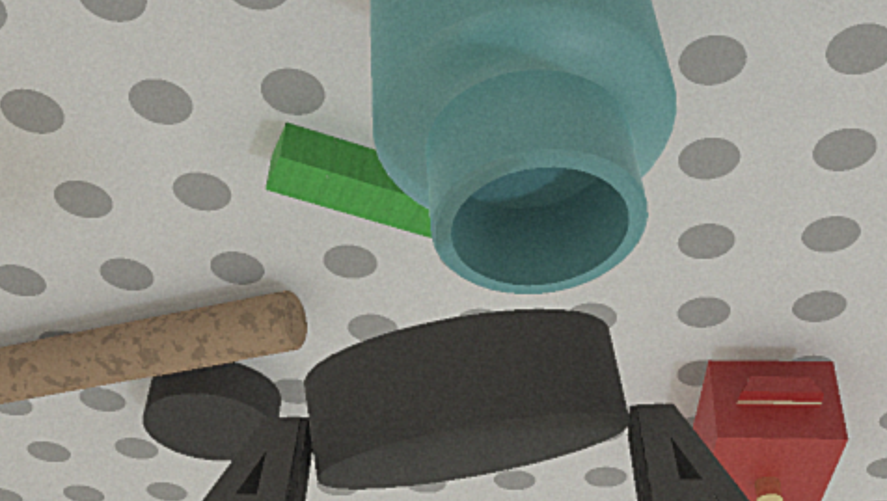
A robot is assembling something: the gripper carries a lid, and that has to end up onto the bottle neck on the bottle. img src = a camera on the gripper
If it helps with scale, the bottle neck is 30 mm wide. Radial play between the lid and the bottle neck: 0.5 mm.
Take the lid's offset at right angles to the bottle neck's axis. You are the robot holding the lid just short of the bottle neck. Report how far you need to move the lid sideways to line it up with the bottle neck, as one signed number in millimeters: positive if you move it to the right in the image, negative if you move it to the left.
+12 mm
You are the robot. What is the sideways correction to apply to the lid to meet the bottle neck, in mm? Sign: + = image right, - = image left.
+12 mm
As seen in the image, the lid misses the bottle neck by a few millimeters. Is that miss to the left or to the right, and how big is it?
To the left, 12 mm
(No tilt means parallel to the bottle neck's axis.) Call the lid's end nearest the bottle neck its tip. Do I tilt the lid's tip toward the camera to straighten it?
No.
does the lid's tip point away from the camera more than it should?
no
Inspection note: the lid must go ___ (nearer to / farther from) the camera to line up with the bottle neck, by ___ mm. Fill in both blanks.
Farther from, 11 mm
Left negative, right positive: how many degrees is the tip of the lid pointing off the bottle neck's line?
-5°
